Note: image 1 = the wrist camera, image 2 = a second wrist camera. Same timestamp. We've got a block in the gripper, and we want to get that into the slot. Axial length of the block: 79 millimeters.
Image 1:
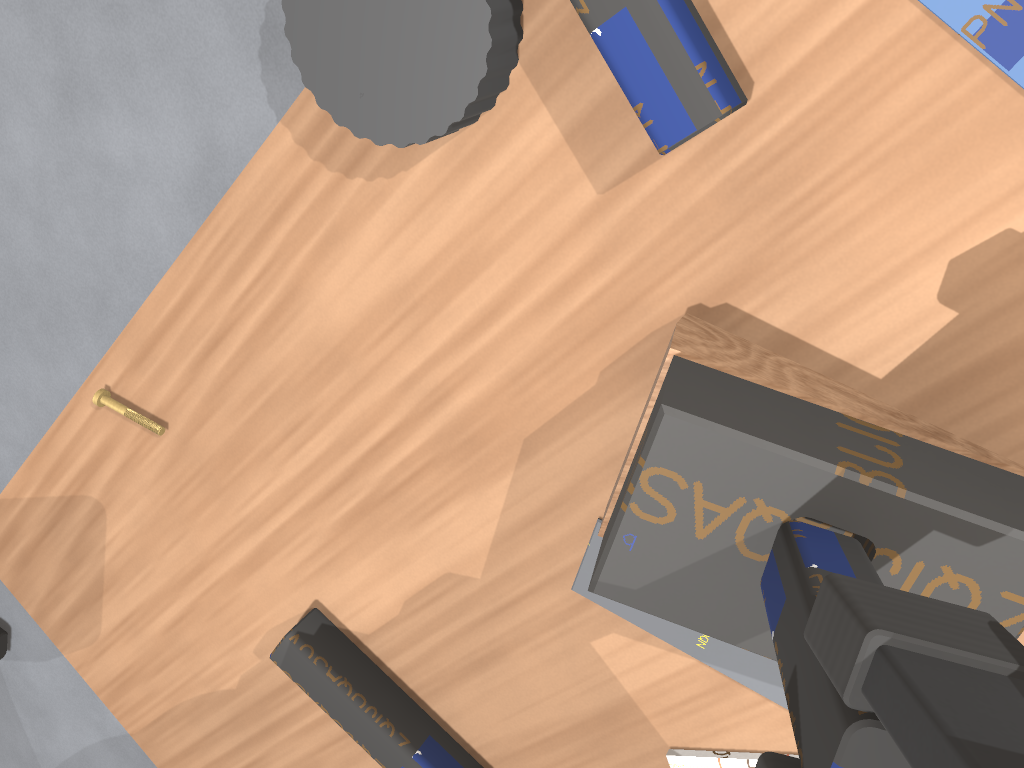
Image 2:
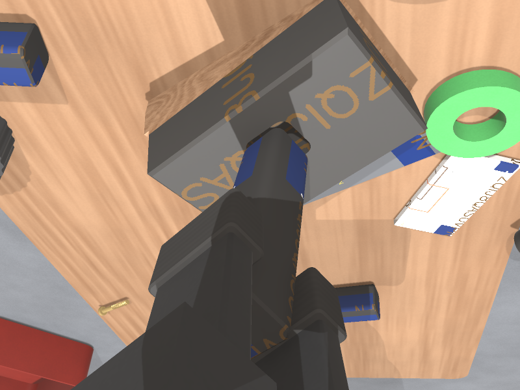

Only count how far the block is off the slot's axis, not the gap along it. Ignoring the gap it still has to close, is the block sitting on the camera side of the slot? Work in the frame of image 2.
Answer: No
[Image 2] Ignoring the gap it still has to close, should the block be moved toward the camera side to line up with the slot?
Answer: Yes
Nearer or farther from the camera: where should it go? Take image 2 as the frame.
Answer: nearer
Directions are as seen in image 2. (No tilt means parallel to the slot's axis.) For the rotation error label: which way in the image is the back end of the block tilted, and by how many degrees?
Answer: Left, 10°
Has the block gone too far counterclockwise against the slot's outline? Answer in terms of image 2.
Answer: Yes
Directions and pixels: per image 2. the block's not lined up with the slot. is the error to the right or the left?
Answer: to the left
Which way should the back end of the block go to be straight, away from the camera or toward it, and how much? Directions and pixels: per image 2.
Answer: Away from the camera, 17 degrees.
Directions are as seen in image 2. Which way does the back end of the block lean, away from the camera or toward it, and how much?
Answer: Toward the camera, 17 degrees.
